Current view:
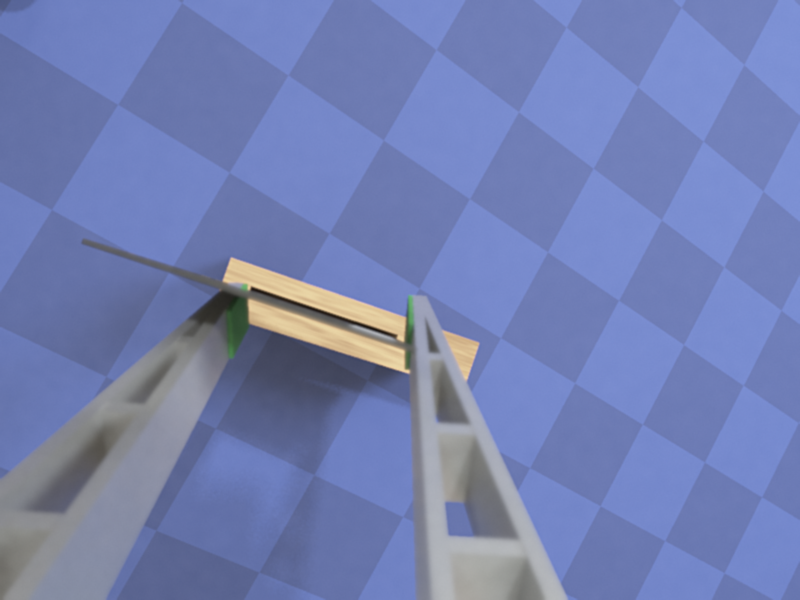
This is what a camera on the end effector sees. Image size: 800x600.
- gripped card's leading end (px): [313, 312]
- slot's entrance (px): [326, 314]
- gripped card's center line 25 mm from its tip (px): [302, 310]
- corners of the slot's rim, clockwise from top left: [250, 285], [398, 334], [396, 341], [248, 292]
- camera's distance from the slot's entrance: 20.6 cm
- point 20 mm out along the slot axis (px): [335, 320]
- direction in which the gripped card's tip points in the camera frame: [-0.04, 0.05, 1.00]
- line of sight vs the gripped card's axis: 7°
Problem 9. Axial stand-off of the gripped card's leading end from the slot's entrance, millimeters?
Can't tell exactly when looking along the axis: roughly 20 to 41 mm. A side view would help.
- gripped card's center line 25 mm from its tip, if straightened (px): [325, 321]
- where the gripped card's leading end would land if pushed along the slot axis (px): [302, 305]
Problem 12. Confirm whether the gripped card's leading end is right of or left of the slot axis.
left
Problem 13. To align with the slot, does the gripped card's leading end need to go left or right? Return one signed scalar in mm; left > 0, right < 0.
-8.4
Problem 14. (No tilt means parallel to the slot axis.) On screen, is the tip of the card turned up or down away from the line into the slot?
down
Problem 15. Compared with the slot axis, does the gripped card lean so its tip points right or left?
right
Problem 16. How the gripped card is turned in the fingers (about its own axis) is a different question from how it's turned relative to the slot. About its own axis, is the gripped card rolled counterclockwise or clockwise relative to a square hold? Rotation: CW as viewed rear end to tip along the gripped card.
clockwise
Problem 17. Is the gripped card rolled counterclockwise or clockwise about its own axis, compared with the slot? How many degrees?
0°
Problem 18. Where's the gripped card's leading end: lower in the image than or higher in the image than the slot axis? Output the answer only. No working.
higher
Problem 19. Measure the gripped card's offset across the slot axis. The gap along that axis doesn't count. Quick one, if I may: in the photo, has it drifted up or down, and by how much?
Up, 3.4 mm
